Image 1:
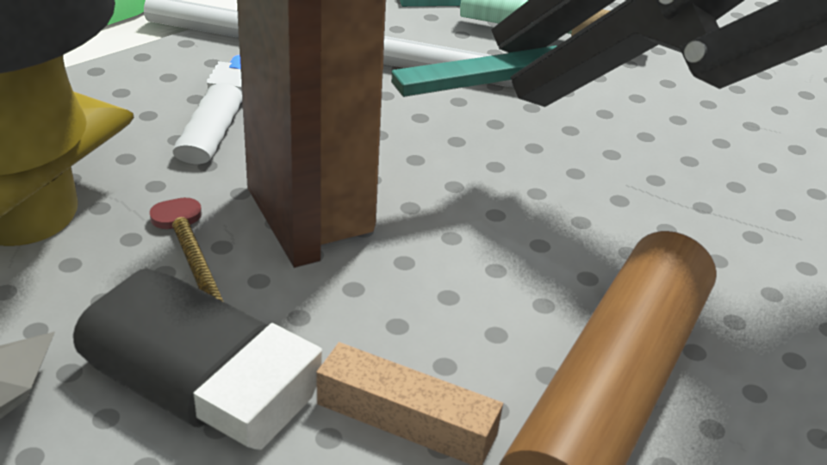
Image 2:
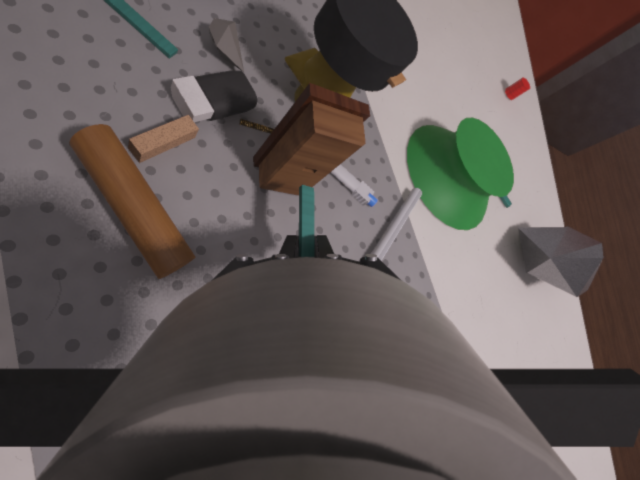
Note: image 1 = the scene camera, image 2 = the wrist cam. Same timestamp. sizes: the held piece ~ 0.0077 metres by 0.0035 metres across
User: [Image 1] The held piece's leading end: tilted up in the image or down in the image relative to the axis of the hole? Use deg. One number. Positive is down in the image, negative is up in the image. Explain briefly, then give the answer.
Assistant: Leading end at (396, 83)
30 mm back along its center line: (508, 66)
If it were straight, that would be at (505, 63)
The difference has a component of 3.8 px down in the image
At about 4.04 px/mm, that's 3.8 / 4.04 = 0.9 mm
Its back end leans asin(0.9 / 30) = 2° that way, so its leading end points up in the image
Answer: -2
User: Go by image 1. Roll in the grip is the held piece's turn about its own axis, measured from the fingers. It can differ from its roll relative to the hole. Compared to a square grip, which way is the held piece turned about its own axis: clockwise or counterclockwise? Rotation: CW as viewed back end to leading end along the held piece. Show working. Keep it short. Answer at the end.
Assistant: Across its leading end, its midline runs from (396, 90) to (397, 77)
Square in the fingers, that would run from (395, 87) to (398, 79)
So it's rolled about 31° clockwise
Answer: clockwise
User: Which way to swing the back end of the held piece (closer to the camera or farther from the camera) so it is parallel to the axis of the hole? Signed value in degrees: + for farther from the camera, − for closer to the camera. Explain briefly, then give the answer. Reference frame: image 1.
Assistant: Leading end at (396, 83)
30 mm back along its center line: (508, 66)
If it were straight, that would be at (505, 63)
The difference has a component of 2.9 px closer to the camera
At about 1.97 px/mm, that's 2.9 / 1.97 = 1.5 mm
Its back end leans asin(1.5 / 30) = 3° that way, so its leading end points farther from the camera
Answer: 3
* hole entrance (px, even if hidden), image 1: (354, 83)
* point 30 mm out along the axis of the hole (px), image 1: (466, 62)
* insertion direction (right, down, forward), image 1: [-0.90, 0.23, -0.37]
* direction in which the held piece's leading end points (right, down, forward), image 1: [-0.92, 0.19, -0.33]
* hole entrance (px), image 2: (309, 170)
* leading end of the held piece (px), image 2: (306, 187)
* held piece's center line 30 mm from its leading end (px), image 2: (306, 239)
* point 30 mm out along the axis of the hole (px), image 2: (312, 221)
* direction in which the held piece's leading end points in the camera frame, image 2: [0.00, -0.95, 0.32]
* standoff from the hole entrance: 10.1 mm
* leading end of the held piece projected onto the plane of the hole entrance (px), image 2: (305, 170)
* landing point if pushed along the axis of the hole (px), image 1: (357, 91)
